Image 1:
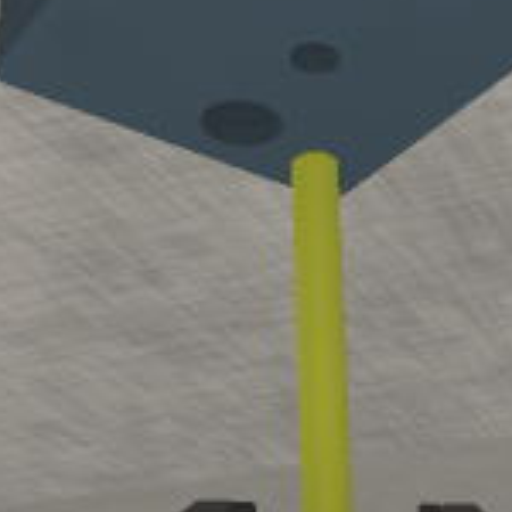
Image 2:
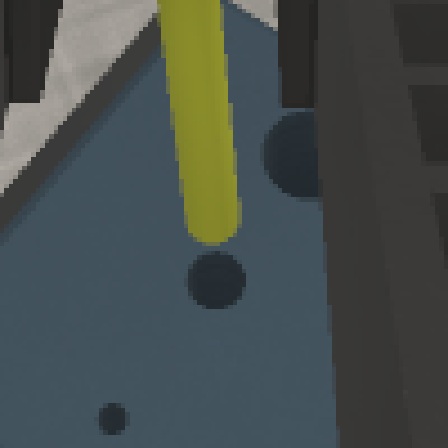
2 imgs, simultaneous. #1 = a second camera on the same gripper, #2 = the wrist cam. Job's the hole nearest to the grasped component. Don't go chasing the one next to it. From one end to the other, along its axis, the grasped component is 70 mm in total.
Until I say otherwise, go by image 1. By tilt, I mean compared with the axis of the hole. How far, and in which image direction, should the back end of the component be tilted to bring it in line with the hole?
4° to the left
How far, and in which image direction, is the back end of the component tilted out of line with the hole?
4° to the right
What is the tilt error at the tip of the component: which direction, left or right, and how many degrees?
Left, 4°
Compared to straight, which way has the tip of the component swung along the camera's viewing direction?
Toward the camera
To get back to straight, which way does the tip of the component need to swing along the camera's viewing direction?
Away from the camera
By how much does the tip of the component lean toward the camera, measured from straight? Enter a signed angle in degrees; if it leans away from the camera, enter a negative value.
5°
